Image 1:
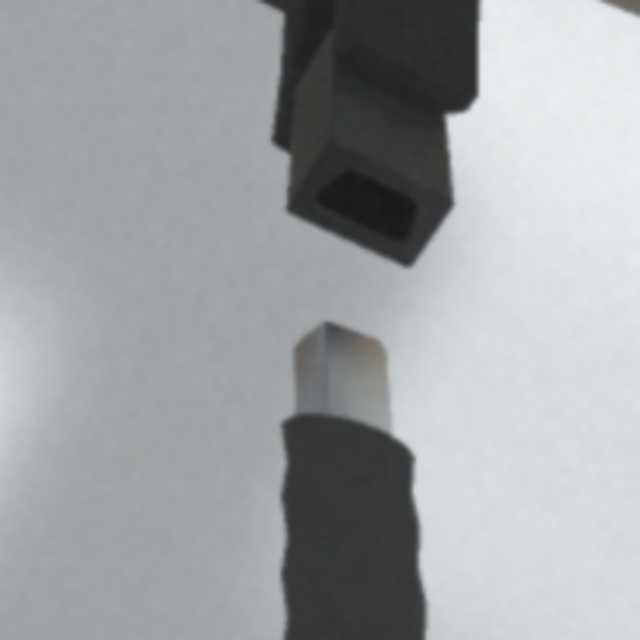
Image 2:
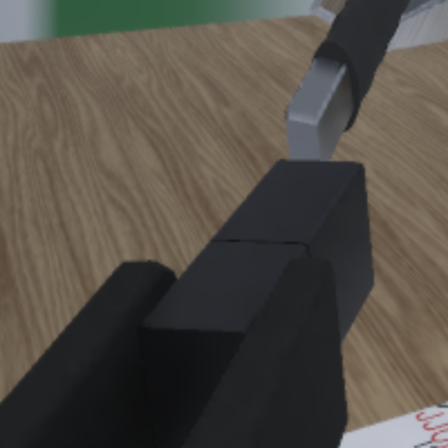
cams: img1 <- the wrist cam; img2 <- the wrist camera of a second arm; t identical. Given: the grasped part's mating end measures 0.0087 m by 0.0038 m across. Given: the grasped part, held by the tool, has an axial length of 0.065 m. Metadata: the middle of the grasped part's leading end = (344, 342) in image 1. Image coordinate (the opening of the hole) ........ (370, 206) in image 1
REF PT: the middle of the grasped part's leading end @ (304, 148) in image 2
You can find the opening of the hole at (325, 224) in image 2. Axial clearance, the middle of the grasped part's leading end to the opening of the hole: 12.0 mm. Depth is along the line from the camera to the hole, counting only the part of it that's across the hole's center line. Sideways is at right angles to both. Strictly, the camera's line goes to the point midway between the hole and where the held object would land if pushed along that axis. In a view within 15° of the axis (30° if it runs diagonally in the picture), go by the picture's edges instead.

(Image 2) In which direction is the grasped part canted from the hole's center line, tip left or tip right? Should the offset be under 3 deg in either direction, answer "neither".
right

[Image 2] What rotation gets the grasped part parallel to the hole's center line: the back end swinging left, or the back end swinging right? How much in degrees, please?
right, 8 deg

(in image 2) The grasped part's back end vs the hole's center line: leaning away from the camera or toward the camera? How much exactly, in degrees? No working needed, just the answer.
toward, 1 deg
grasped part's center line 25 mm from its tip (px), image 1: (354, 570)
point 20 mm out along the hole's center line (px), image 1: (371, 334)
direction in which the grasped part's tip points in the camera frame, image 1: [-0.06, -0.61, 0.79]
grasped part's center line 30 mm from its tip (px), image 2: (372, 15)
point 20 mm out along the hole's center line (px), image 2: (393, 124)
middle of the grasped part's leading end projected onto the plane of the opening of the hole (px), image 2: (253, 210)
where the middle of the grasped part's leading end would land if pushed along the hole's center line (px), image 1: (346, 266)

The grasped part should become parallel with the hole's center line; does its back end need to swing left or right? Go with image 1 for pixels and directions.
left

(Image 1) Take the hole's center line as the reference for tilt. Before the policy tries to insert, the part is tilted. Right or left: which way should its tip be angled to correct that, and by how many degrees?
Right, 2 degrees
